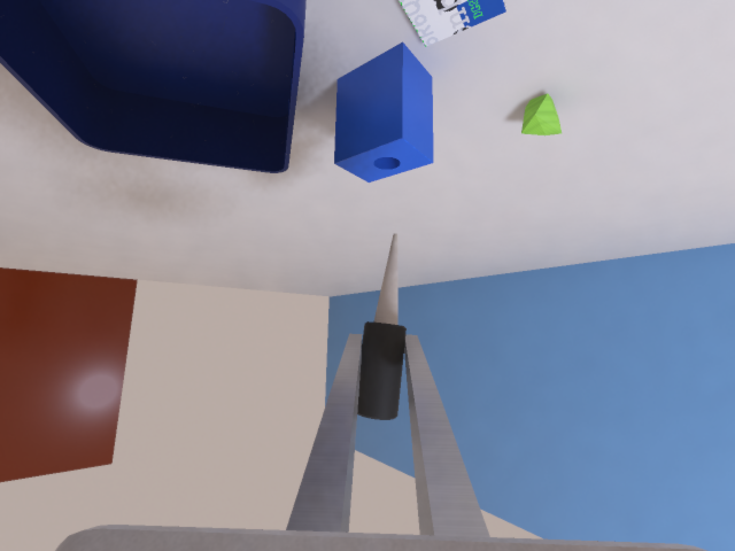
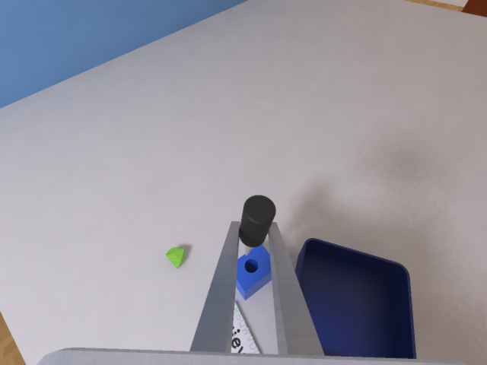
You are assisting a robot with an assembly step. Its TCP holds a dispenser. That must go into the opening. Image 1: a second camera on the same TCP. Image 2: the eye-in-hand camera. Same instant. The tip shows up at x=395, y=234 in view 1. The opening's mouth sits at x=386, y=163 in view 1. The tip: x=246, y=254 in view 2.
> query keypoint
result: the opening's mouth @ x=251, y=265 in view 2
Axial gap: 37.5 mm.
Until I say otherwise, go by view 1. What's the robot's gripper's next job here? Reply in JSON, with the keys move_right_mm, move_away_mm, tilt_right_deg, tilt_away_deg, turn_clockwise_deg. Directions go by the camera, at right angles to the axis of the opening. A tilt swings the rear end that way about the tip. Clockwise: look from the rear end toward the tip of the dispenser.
{"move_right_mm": -4.6, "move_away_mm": 1.0, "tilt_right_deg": 6, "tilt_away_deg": 1, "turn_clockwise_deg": 0}
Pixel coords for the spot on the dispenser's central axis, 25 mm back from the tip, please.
x=390, y=284
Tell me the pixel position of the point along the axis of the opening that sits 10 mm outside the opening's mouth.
x=386, y=181
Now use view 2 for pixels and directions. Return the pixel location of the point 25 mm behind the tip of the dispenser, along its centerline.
x=249, y=243
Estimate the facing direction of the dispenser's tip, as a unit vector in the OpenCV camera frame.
[-0.09, 0.59, 0.80]
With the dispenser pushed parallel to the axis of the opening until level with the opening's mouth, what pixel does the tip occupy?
x=246, y=266
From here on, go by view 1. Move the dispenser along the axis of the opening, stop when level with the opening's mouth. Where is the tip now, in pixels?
x=396, y=162
